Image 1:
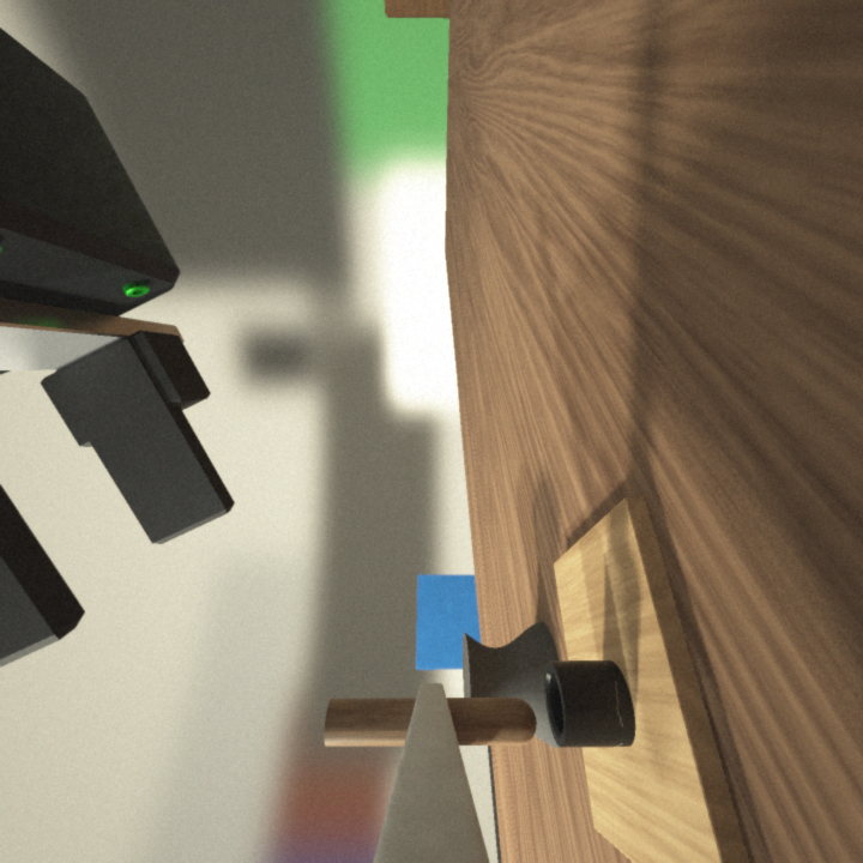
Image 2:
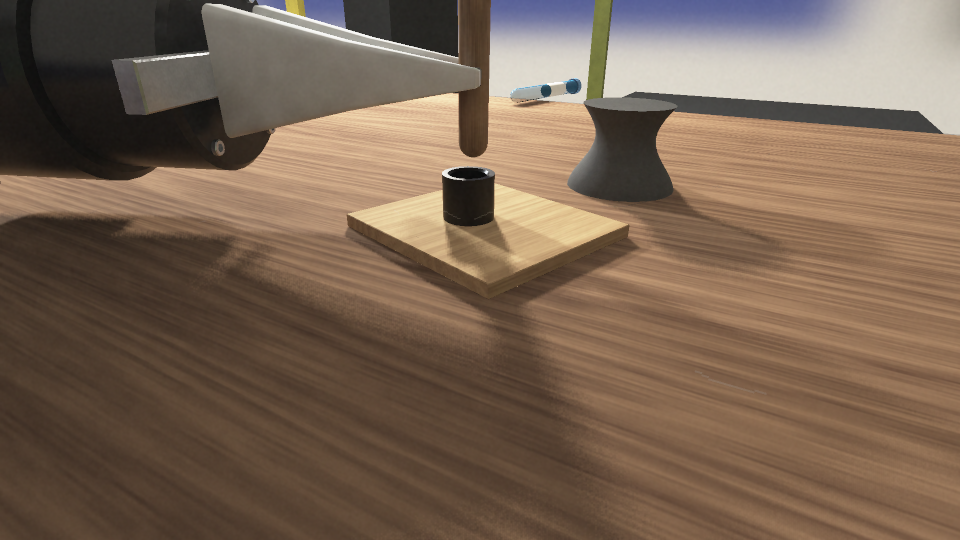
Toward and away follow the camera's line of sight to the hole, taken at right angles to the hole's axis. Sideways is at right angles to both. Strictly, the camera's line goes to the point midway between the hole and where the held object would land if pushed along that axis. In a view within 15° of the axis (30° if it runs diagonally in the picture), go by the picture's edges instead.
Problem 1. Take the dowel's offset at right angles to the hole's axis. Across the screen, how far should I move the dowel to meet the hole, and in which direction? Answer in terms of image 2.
1.5 mm to the left

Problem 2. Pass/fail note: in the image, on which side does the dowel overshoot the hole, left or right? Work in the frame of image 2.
Right

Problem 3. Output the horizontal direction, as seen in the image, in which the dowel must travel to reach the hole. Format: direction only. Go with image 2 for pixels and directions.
left

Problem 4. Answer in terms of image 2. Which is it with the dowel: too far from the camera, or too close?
Too far from the camera, 6.6 mm.

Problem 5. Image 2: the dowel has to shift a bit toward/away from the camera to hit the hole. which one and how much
toward, 6.6 mm
